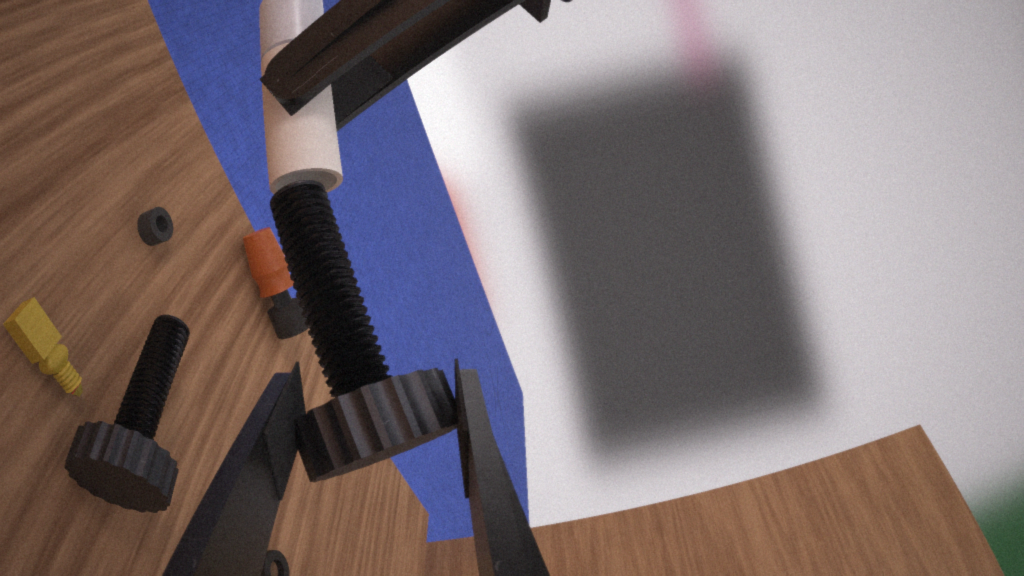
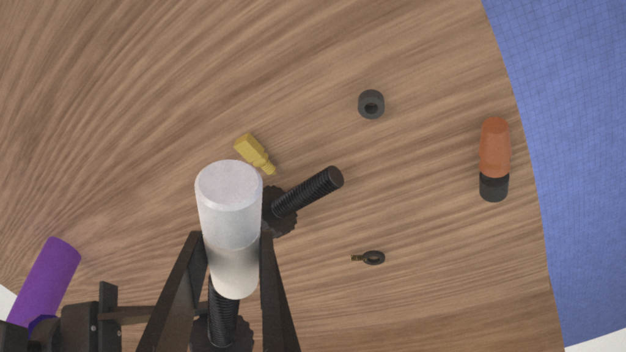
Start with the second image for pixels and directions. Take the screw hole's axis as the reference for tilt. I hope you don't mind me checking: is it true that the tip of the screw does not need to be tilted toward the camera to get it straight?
No

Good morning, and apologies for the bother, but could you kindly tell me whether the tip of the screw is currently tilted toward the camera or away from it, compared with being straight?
Away

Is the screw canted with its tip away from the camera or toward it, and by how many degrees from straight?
Tip away from the camera, 10°

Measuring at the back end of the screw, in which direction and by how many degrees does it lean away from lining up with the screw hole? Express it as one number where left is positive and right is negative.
+7°

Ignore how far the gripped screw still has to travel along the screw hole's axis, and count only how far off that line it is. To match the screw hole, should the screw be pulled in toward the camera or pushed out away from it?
Pulled in

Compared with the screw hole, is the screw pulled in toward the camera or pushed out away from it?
Pushed out

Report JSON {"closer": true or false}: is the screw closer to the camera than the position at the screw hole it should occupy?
{"closer": false}

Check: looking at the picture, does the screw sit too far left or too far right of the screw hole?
Too far left

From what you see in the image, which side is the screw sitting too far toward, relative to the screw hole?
The left

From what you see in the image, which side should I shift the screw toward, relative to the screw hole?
The right
